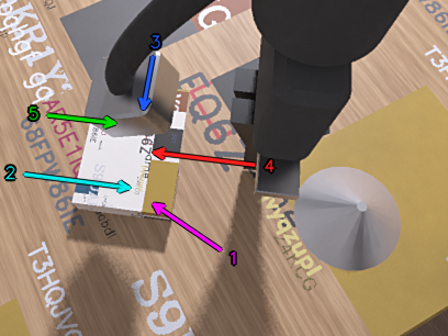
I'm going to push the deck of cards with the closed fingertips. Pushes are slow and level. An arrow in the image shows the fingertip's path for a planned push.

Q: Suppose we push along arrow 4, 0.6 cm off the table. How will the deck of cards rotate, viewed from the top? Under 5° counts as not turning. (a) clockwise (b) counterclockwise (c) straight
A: c
